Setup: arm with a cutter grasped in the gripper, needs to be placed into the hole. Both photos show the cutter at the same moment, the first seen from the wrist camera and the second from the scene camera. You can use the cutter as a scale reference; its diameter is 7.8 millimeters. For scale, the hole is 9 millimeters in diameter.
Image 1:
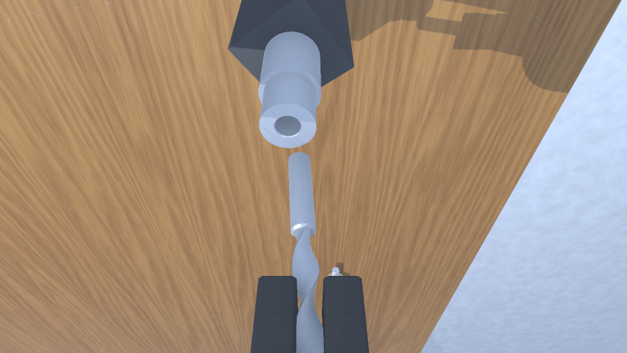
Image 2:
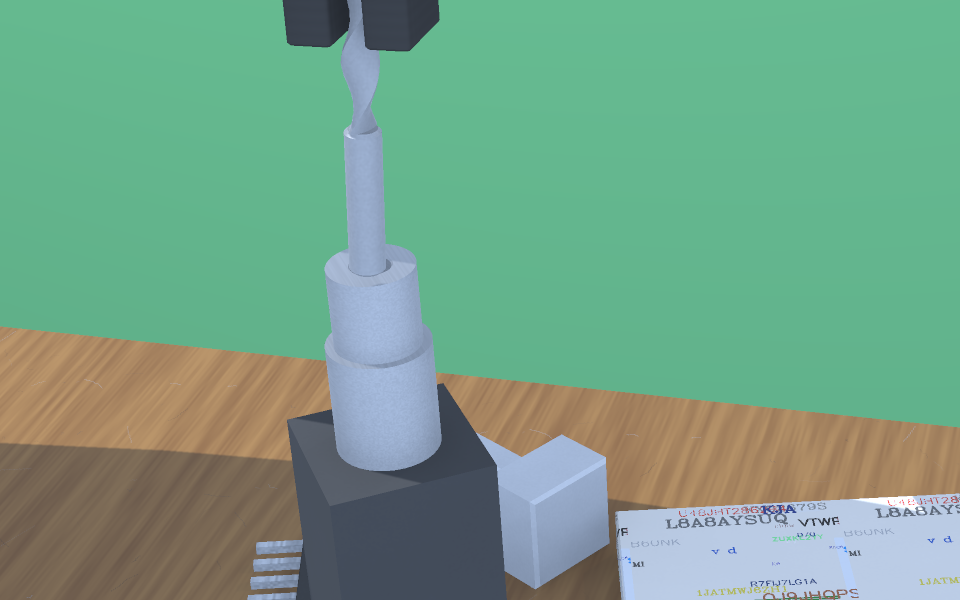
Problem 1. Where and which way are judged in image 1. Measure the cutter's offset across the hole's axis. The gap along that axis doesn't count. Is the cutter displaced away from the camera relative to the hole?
Yes
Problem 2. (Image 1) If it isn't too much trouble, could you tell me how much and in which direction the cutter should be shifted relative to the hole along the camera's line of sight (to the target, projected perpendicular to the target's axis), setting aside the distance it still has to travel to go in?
10 mm toward the camera
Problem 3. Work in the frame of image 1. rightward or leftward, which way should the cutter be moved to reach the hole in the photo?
leftward
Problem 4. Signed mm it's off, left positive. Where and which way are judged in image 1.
-4 mm
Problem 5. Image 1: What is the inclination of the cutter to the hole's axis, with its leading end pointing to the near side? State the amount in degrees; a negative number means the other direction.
-1
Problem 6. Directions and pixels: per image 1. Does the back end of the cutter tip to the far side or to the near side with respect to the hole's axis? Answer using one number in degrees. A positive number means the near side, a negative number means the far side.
1
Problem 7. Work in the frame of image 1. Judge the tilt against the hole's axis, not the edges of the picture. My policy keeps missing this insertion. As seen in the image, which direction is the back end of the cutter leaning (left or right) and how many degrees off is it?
Right, 4 degrees
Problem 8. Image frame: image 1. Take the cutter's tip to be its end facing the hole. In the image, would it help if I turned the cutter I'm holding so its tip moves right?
Yes
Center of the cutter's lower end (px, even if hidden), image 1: [299, 158]
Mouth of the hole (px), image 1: [287, 126]
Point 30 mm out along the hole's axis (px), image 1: [283, 192]
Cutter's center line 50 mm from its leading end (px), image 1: [306, 285]
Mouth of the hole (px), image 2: [370, 264]
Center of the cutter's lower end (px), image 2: [367, 269]
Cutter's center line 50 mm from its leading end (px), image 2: [359, 48]
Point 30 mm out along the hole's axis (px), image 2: [357, 138]
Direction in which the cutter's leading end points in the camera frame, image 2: [0.00, 0.87, 0.49]
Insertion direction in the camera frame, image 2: [0.07, 0.87, 0.48]
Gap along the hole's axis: 5 mm
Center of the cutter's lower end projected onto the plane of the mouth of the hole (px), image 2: [369, 289]
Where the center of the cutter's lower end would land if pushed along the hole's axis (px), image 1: [299, 149]
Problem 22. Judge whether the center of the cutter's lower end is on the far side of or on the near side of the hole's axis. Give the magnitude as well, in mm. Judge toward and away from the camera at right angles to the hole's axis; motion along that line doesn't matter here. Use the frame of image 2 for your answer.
Near side, 11 mm
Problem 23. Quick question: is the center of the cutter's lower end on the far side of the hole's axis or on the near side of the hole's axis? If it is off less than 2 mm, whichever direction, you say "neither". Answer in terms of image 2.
Near side
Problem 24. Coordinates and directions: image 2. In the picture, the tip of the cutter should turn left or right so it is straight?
right
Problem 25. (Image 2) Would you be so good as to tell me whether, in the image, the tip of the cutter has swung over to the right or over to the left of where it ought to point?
It has swung 3° over to the left.
